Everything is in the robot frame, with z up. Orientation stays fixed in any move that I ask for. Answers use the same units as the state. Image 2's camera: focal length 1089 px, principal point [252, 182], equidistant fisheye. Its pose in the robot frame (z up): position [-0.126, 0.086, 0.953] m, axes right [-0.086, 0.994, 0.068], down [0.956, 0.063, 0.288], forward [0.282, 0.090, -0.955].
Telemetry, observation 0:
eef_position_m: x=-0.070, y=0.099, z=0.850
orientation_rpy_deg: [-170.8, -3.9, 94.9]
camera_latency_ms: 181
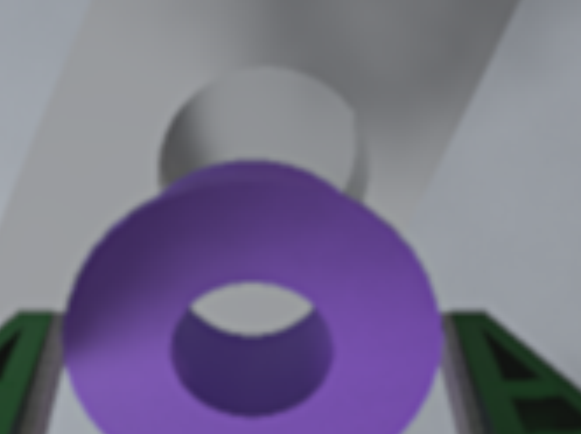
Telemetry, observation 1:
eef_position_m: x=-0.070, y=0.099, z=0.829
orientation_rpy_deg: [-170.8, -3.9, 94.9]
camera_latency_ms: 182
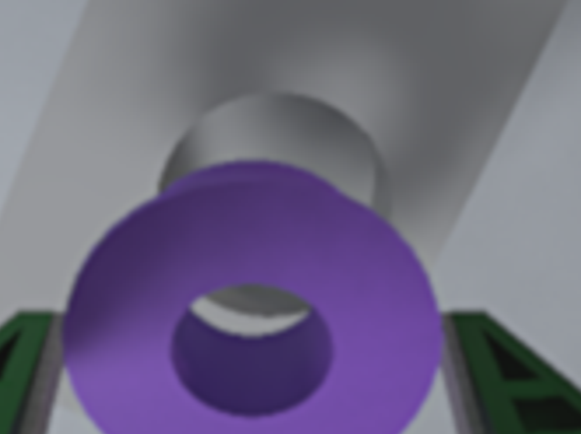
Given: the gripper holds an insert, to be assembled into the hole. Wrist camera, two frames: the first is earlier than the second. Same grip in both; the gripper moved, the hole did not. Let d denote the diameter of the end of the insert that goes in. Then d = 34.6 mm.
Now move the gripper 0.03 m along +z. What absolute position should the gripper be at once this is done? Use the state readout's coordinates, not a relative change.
x=-0.070, y=0.099, z=0.859
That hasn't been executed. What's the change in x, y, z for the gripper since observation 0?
x=0.000, y=0.000, z=-0.021
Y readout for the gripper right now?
0.099
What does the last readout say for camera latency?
182 ms
